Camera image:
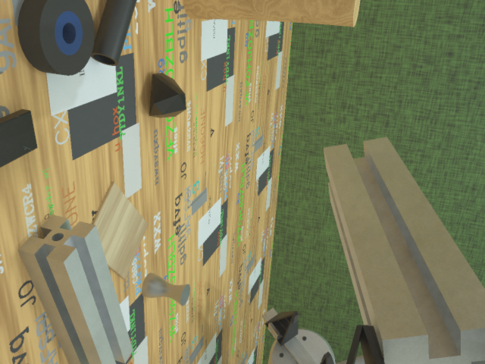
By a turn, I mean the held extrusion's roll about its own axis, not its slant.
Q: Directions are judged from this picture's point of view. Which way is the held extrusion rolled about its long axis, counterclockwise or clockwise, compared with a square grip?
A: counterclockwise
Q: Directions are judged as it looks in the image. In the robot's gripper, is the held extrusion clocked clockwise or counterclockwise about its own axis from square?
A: counterclockwise
